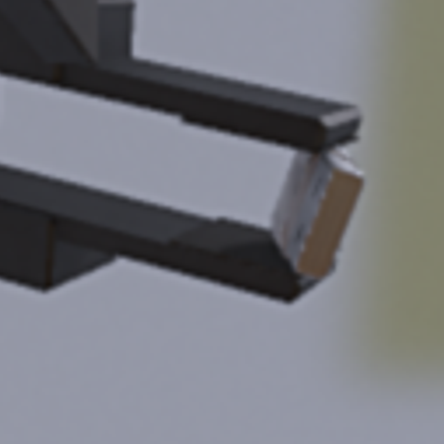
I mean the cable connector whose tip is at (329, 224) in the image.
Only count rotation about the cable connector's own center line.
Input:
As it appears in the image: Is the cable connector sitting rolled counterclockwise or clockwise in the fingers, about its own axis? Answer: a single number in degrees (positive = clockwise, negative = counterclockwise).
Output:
+13

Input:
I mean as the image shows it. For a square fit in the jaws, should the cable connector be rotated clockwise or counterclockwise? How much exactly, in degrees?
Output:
Counterclockwise, 13°

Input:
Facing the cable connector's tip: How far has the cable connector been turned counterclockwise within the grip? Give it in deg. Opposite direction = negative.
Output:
-13

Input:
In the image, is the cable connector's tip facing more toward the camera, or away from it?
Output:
Toward

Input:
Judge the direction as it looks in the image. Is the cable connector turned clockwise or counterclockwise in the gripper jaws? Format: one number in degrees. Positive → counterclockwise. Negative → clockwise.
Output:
-13
